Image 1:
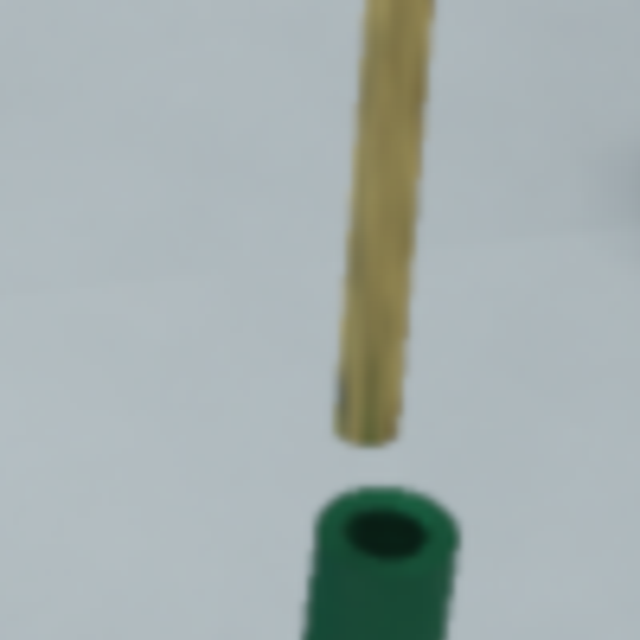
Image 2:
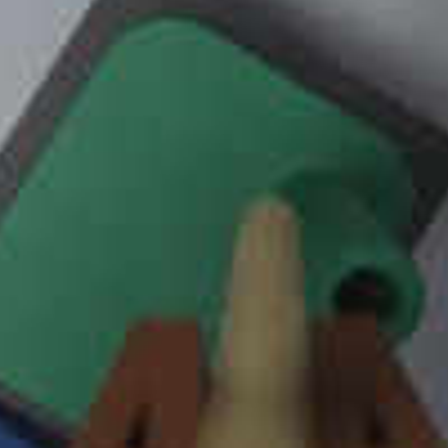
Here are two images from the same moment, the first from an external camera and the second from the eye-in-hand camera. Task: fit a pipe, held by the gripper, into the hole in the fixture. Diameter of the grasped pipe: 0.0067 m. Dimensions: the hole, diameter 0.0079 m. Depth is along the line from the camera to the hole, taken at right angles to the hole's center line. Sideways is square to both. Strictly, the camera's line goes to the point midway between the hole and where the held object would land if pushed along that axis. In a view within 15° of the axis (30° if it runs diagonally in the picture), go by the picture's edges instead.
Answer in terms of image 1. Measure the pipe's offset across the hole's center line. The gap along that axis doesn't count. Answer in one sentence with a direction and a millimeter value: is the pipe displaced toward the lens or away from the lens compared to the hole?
It is displaced 14.8 mm away from the lens.
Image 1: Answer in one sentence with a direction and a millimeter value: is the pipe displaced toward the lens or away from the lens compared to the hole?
It is displaced 14.8 mm away from the lens.
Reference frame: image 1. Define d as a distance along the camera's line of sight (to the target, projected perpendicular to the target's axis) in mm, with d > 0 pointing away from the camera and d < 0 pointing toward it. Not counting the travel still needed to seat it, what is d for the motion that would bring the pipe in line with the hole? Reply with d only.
-14.8
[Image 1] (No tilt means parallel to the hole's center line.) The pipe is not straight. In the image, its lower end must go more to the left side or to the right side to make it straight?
left
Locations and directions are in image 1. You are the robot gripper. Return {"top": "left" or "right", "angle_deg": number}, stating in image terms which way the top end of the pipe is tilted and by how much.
{"top": "left", "angle_deg": 2}
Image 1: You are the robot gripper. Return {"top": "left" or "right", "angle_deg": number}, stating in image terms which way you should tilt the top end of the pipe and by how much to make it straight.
{"top": "right", "angle_deg": 2}
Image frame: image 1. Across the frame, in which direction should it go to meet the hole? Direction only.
right
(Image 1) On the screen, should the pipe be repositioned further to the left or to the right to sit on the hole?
It should be repositioned further to the right.
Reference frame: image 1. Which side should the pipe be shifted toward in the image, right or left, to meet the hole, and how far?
Right, 3.3 mm
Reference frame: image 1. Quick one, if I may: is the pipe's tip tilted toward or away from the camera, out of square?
Toward
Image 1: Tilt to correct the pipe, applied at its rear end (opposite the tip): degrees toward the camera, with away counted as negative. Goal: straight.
6°
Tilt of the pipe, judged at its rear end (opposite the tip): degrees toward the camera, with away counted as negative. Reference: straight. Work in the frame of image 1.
-6°
